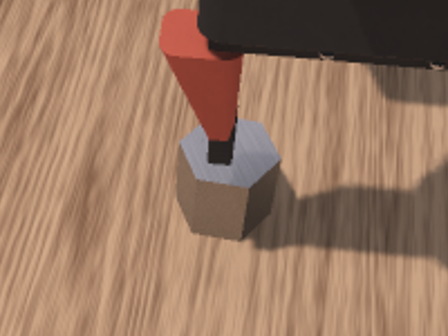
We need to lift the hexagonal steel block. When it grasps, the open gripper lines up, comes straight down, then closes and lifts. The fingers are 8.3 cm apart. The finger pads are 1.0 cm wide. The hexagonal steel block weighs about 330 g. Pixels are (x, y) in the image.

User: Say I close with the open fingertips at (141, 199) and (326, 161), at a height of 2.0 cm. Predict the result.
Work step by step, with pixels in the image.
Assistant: Way in: clear.
The fingers overlap it by 1.6 cm from their tips.
Width at the pads: 3.6 cm
Once gripped, the pads press on it head-on.
Weight: about 330 g
Center of mass: (226, 178), 0.3 cm horizontally from the middle of where it's gripped
The pads can hold that.
Answer: It's held firmly, and lifts cleanly.
